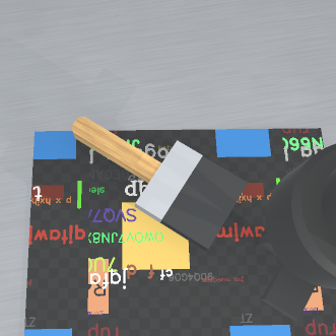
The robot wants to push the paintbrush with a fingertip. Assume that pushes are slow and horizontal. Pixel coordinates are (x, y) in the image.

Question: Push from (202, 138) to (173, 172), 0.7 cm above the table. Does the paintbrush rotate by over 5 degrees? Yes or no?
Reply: No
